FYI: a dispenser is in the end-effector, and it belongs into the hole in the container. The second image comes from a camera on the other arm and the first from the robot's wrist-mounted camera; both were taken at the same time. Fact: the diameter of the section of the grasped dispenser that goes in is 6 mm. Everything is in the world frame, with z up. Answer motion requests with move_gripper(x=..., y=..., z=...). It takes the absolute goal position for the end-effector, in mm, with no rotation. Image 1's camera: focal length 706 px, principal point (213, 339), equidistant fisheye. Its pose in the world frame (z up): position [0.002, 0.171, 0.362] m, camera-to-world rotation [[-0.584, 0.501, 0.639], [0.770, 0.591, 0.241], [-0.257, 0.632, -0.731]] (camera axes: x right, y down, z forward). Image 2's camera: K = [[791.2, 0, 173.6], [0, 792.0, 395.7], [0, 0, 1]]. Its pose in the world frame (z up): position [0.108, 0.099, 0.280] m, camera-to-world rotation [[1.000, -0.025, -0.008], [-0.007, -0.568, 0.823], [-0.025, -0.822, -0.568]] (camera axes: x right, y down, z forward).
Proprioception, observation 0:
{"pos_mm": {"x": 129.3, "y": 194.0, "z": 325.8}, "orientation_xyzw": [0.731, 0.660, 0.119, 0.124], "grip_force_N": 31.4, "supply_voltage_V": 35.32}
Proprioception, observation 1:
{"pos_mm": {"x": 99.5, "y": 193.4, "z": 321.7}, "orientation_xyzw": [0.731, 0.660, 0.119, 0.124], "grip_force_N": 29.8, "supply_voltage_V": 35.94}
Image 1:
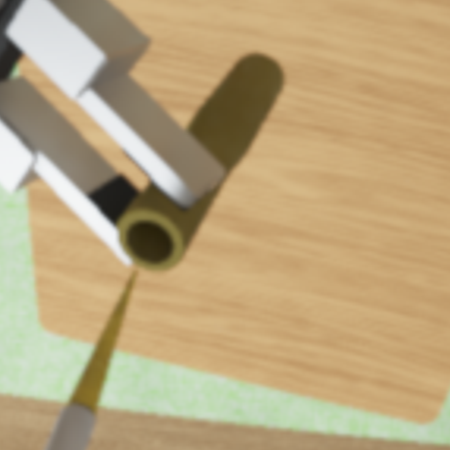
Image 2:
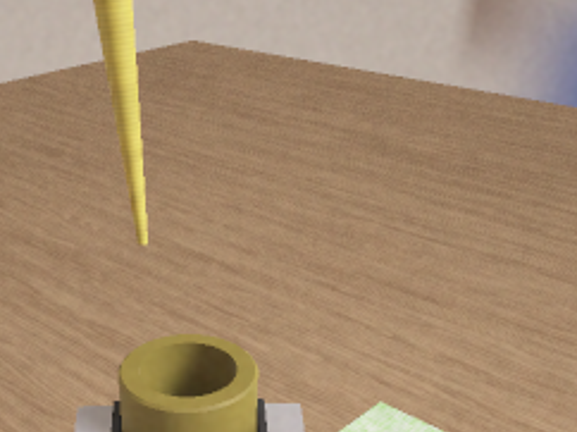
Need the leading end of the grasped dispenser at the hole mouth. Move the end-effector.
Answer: move_gripper(x=104.5, y=193.4, z=304.1)

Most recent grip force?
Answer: 29.8 N

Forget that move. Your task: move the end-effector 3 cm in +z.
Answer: move_gripper(x=99.5, y=193.4, z=351.7)
